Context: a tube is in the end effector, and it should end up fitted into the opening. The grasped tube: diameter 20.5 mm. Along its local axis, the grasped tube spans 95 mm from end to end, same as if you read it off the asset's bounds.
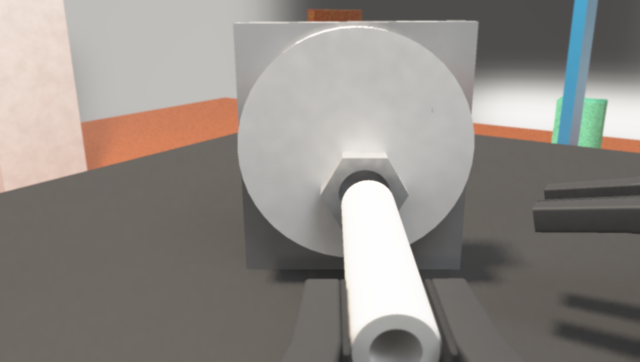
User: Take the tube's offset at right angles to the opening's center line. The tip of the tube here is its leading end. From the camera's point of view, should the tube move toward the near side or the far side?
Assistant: Toward the near side.
